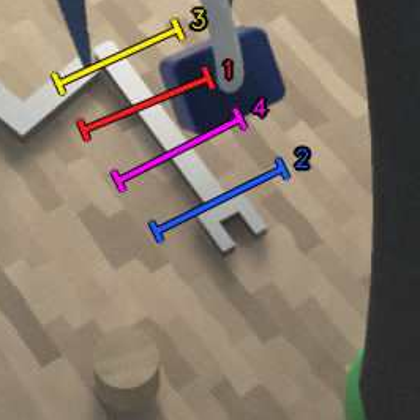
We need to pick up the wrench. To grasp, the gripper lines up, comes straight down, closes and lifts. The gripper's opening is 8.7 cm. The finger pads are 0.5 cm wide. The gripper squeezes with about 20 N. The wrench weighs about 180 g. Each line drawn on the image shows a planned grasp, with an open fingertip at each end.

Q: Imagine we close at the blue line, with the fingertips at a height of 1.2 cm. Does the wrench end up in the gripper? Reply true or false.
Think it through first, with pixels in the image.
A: Open fingertips: [156, 231] and [282, 168]
Way in: clear.
Between the pads: nothing. They close 0.3 cm short of it.
Answer: false
